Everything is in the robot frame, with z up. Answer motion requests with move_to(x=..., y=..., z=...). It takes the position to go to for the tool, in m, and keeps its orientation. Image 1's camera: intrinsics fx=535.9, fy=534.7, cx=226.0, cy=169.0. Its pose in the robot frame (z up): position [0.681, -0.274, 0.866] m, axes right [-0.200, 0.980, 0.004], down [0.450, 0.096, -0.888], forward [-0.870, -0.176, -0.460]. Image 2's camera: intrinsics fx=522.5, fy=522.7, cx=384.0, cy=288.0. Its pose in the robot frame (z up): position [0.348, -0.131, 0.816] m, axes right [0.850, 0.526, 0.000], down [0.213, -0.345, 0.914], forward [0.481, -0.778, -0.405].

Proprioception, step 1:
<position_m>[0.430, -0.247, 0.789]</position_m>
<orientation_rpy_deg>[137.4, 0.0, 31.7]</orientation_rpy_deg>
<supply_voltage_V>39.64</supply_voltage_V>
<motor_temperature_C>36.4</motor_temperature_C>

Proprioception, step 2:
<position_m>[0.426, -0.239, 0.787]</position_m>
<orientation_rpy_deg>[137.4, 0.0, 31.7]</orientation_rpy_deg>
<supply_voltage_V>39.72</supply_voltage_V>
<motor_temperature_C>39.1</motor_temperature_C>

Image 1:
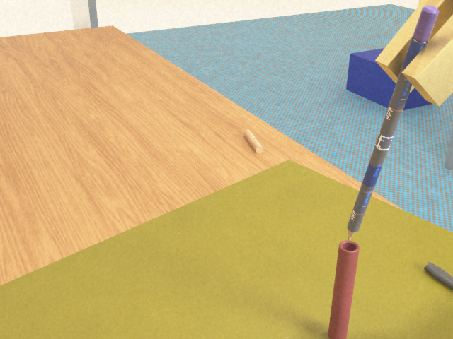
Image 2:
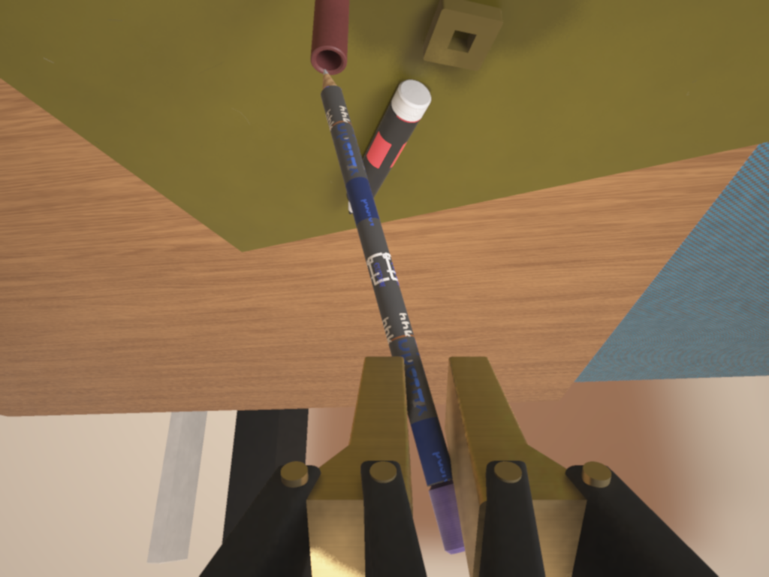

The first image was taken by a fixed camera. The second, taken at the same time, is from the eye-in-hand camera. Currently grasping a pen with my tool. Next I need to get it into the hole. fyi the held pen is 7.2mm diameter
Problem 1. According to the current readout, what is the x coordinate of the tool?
0.426
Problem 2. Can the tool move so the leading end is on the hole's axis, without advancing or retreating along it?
move_to(x=0.427, y=-0.238, z=0.787)
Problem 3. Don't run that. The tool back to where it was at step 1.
move_to(x=0.430, y=-0.247, z=0.789)
